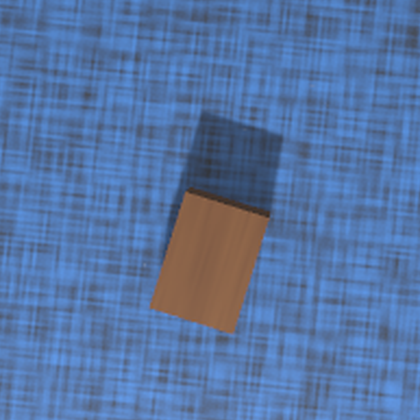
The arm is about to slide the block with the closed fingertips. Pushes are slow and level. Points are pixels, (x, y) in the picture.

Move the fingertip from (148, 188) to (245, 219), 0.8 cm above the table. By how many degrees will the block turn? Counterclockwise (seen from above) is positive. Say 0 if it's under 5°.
-49
